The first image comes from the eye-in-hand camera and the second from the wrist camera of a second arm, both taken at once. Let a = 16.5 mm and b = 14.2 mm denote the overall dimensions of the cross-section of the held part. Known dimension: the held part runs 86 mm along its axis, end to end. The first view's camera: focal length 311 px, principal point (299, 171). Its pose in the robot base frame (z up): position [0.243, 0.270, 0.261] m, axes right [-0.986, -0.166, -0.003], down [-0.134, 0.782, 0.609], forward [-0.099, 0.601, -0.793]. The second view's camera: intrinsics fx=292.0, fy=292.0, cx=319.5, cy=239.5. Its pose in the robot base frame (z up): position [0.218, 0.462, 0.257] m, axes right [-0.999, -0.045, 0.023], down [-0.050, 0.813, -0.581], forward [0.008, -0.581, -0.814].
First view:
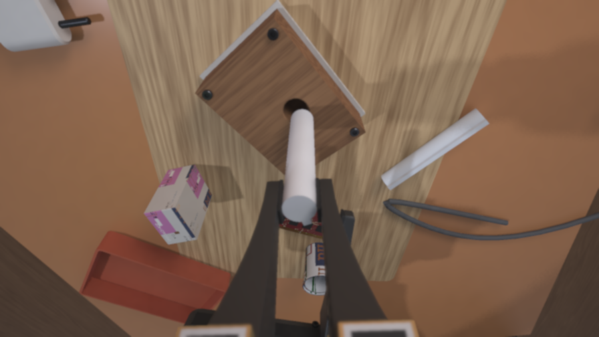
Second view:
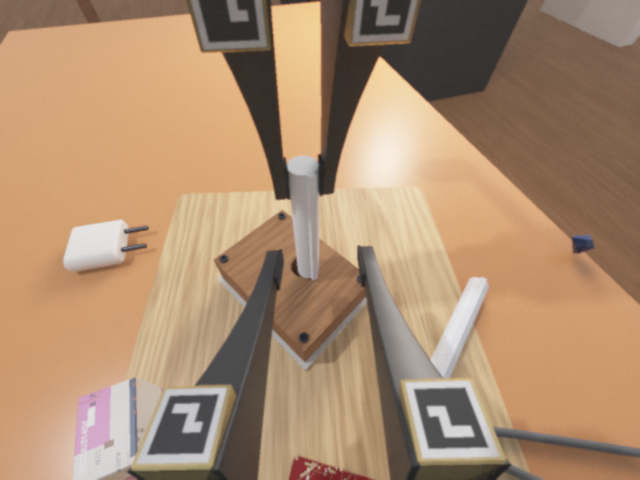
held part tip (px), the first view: (302, 119)
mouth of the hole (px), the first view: (295, 111)
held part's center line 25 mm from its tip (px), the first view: (301, 138)
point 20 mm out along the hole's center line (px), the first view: (295, 126)
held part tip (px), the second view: (308, 269)
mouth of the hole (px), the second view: (302, 265)
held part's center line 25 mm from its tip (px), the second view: (307, 246)
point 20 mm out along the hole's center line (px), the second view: (301, 250)
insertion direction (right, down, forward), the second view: [-0.02, 0.58, 0.81]
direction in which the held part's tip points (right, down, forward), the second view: [0.00, 0.63, 0.78]
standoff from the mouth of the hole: 0.0029 m
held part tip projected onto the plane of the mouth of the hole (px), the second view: (308, 271)
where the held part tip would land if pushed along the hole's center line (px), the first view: (302, 117)
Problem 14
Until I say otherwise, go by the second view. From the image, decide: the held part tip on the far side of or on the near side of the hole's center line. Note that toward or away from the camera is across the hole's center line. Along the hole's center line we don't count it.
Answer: near side
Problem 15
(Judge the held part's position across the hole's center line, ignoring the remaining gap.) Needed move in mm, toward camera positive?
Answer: -4.5 mm
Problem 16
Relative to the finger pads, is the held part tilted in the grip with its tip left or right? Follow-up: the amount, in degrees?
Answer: 1° right
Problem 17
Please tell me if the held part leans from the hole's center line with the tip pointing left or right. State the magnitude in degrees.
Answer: 1° right
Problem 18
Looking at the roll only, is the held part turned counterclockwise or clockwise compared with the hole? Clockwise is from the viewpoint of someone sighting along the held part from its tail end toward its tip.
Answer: clockwise
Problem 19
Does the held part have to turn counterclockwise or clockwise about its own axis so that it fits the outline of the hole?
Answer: counterclockwise
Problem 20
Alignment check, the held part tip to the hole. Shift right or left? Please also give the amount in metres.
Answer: 0.0043 m left
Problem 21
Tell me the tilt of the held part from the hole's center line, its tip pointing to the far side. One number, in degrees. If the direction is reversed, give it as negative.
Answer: -3
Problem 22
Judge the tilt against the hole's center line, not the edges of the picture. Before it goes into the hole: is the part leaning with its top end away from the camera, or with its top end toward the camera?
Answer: away
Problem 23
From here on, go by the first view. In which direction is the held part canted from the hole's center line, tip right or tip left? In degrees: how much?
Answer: 1° right
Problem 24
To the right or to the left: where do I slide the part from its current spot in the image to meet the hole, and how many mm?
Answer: To the left, 4.0 mm
